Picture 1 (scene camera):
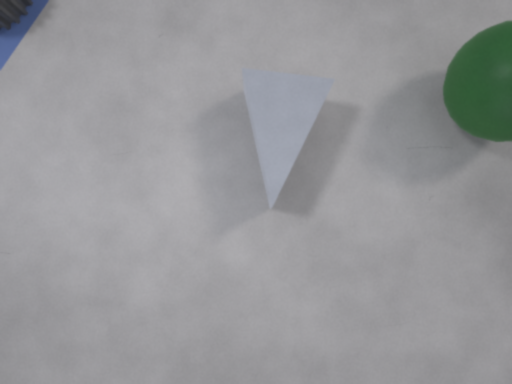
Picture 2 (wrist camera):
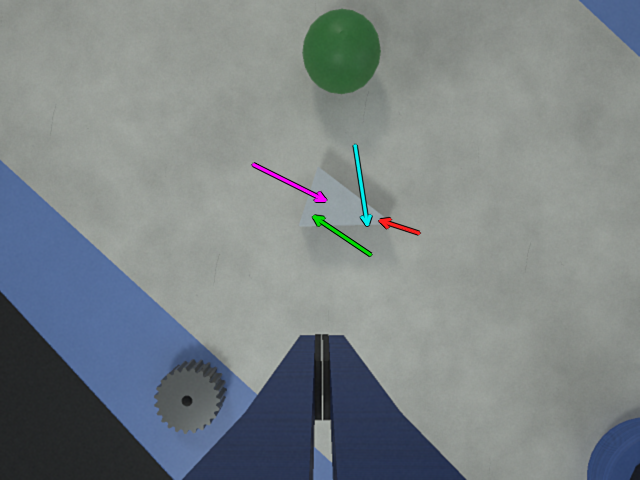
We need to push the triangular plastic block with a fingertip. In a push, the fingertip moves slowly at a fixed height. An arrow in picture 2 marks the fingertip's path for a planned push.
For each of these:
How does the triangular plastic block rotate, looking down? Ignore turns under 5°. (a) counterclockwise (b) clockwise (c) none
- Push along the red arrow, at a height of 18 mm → c
